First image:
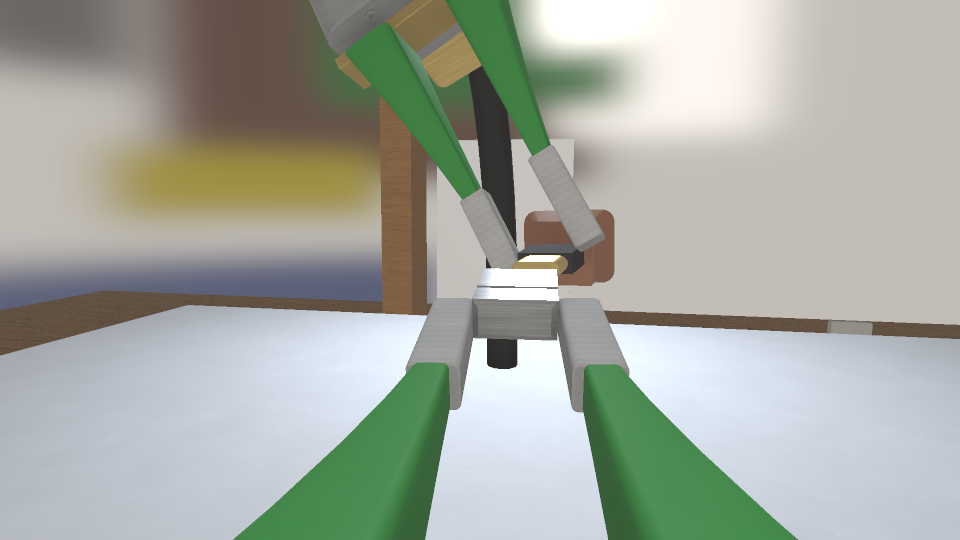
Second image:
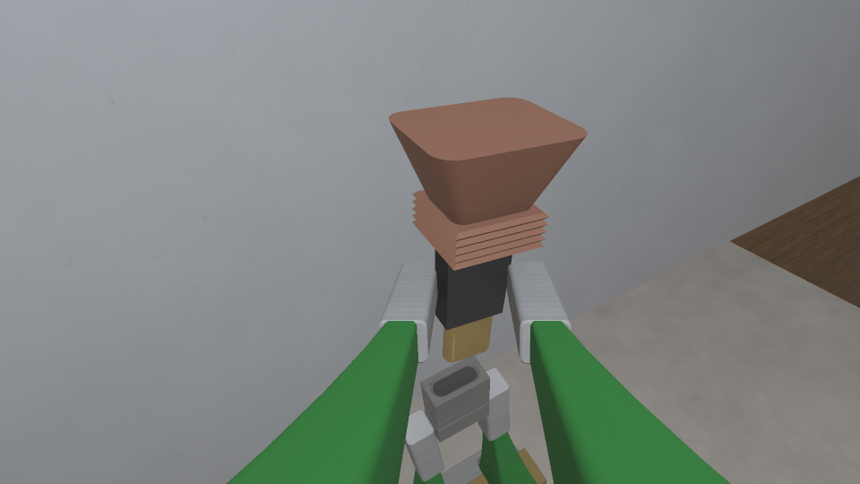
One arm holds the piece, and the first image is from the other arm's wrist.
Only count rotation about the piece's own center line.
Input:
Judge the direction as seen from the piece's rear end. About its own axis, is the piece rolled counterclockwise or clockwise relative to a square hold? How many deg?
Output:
Counterclockwise, 29°

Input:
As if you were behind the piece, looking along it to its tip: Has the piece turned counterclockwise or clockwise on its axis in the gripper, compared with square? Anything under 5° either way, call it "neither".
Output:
Counterclockwise

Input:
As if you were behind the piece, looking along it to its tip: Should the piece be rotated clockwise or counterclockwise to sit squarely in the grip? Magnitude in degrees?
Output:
Clockwise, 29°
